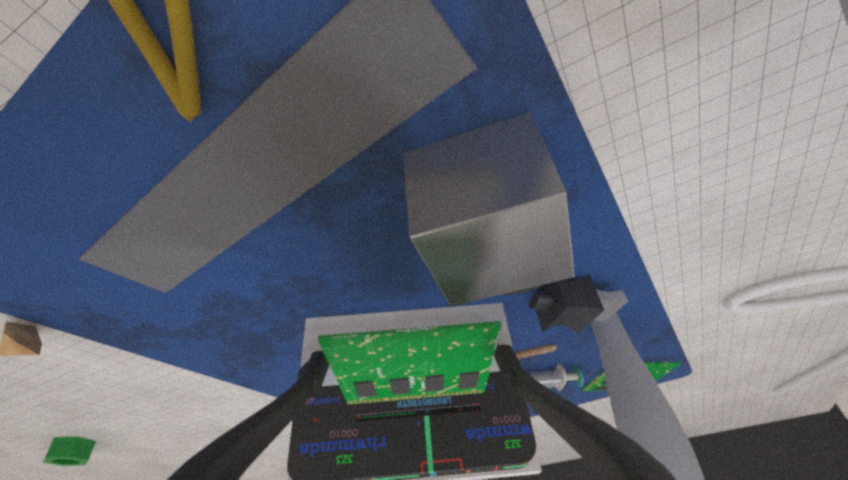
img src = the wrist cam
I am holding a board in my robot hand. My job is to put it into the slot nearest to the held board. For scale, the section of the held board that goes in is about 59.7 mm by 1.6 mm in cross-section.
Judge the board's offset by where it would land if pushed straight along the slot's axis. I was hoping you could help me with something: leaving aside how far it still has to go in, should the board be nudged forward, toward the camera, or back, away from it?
back
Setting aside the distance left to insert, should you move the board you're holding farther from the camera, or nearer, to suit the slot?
Farther
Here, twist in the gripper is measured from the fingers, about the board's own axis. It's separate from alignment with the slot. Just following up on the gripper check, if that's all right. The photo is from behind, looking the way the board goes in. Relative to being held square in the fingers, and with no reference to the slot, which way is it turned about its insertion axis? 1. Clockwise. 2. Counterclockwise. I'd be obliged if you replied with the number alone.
2
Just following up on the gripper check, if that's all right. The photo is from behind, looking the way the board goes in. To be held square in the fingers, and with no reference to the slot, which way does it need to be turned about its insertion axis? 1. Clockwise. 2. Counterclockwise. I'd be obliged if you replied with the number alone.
1
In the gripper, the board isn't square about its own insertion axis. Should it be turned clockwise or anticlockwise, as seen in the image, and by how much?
clockwise, 2°
